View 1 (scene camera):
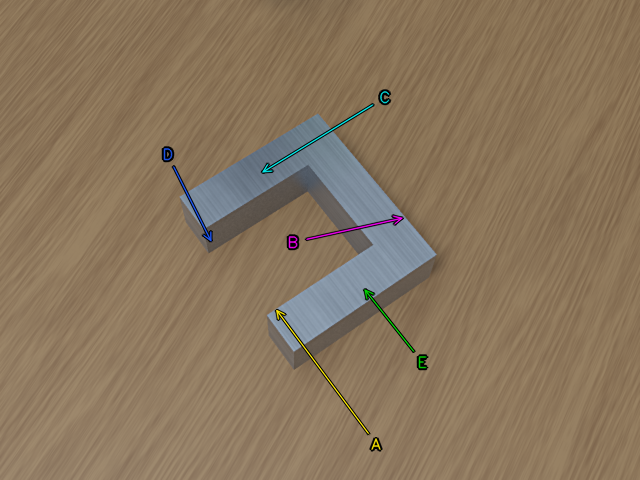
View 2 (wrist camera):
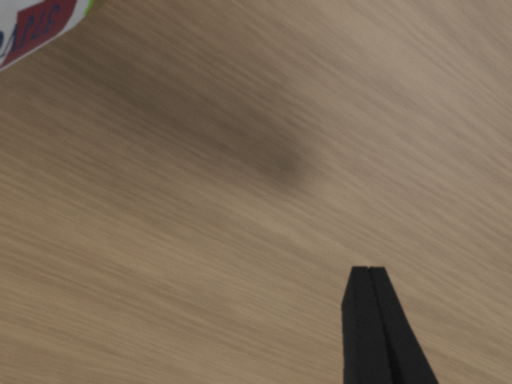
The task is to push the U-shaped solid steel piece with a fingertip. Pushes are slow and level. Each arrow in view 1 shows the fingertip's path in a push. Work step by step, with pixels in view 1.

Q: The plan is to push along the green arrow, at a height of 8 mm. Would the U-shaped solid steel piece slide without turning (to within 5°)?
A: Center of mass: (318, 229)
Path: (413, 351) to (365, 290)
Looking along the push, its line passes 1 mm right of the center of mass.
That leaves almost no lever to turn it.
Answer: Yes
